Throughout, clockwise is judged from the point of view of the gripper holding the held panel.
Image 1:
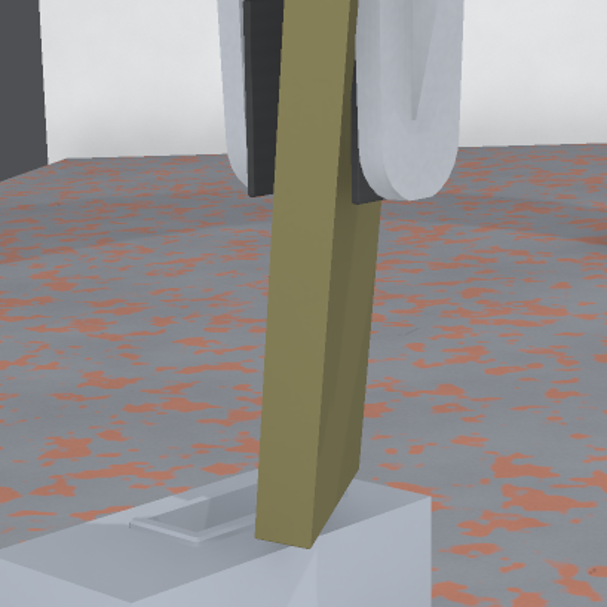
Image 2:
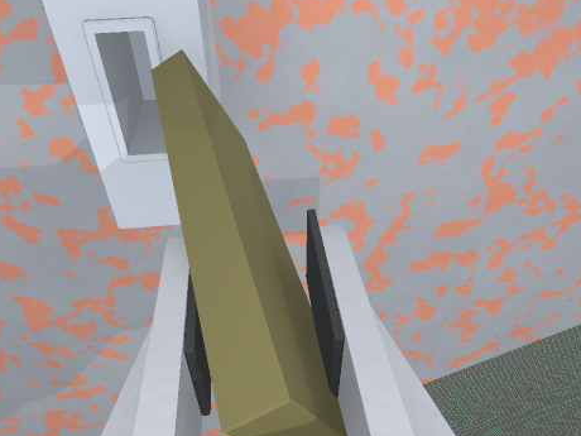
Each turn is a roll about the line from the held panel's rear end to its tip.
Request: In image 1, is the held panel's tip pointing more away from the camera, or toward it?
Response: Away
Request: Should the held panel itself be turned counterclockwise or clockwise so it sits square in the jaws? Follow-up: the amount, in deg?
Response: Clockwise, 25.7 degrees
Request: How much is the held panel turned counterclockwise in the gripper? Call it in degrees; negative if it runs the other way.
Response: 25.7
